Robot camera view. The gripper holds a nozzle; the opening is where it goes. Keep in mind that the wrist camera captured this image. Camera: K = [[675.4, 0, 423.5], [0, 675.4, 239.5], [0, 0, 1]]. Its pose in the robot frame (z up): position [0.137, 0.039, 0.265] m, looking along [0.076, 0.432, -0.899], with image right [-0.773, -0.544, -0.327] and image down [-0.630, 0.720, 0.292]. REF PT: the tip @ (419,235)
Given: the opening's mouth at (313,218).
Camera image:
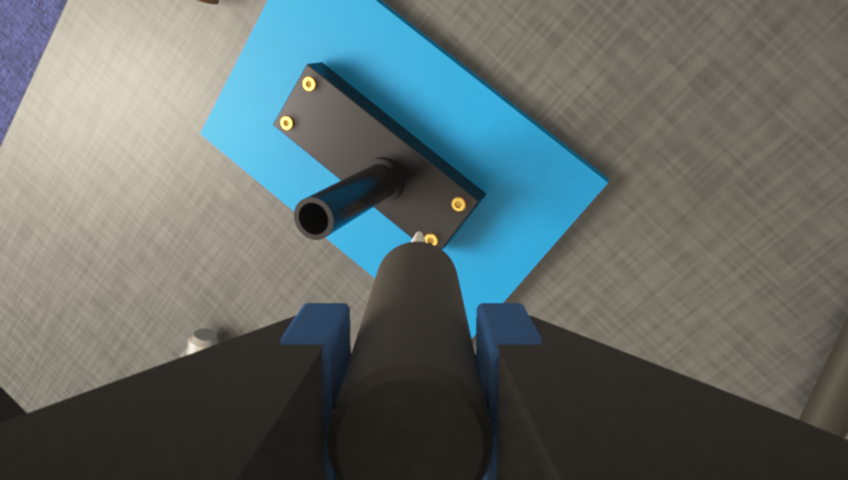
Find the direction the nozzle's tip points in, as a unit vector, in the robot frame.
[0.18, 0.30, -0.94]

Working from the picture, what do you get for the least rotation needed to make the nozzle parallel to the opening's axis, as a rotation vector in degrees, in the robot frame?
[-18, 11, 0]

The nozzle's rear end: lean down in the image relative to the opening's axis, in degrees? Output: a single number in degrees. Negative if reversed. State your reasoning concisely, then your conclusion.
Tip at (419,235)
50 mm back along its center line: (417,275)
If it were straight, that would be at (338,303)
The difference has a component of 32.4 px up in the image
At about 4.54 px/mm, that's 32.4 / 4.54 = 7.1 mm
Its rear end leans asin(7.1 / 50) = 8° that way, so its tip points down in the image
Final answer: -8

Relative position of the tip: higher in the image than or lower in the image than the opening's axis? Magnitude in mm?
4.5 mm higher

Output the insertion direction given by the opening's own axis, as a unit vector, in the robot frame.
[0.00, 0.00, -1.00]

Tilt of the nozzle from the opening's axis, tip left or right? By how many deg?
19° left

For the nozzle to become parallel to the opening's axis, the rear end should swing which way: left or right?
Left
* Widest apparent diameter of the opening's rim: 34 px
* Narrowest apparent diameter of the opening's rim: 28 px
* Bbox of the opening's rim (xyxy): [298, 202, 328, 234]
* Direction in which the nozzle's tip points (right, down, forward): [0.00, -0.17, 0.99]
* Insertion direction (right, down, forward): [0.33, -0.29, 0.90]
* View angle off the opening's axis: 33°
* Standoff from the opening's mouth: 18.7 mm
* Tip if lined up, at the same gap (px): (283,235)
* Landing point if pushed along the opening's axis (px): (439,217)
